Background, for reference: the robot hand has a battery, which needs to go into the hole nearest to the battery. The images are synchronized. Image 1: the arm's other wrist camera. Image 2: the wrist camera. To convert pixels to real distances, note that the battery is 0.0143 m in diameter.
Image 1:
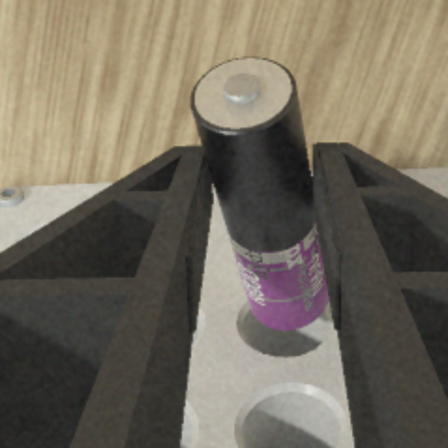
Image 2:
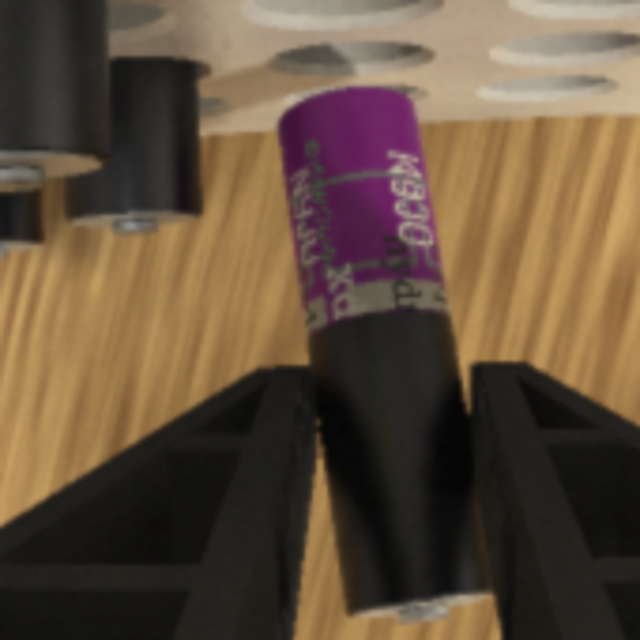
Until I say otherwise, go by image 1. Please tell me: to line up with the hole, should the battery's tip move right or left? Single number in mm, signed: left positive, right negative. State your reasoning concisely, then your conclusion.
Leading end at (289, 294), hole at (286, 320)
Gap along the axis ≈ 5.7 mm
Pushed straight in, it lands at (290, 319)
Its miss has a component of 4.3 px right
Scale that way ≈ 5.67 px/mm
Offset = 4.3 / 5.67 = 0.8 mm
Answer: 0.8

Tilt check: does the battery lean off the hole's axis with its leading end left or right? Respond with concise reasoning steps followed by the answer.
Leading end at (289, 294)
50 mm back along its center line: (242, 91)
If it were straight, that would be at (278, 32)
The difference has a component of 36.6 px left
At about 7.29 px/mm, that's 36.6 / 7.29 = 5.0 mm
Its back end leans asin(5.0 / 50) = 6° that way, so its leading end points right
Answer: right

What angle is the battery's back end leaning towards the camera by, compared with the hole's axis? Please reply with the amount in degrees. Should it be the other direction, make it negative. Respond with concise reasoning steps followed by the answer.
If it were straight, the battery would be seen about 47° from end-on
It's seen about 32° from end-on
Its back end leans 47 - 32 = 15° towards the camera, so its leading end points away from the camera
Answer: 15
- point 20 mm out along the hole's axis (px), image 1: (281, 231)
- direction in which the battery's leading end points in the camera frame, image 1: [0.14, 0.67, 0.73]
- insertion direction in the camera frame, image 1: [0.05, 0.85, 0.53]
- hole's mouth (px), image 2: (350, 59)
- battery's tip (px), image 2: (345, 115)
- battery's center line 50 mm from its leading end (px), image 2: (422, 607)
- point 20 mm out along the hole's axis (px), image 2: (360, 253)
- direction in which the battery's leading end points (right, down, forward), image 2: [-0.15, -0.96, 0.25]
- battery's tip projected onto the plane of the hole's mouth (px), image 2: (343, 60)

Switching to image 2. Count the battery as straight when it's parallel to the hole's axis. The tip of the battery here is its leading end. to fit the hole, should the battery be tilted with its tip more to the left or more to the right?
right
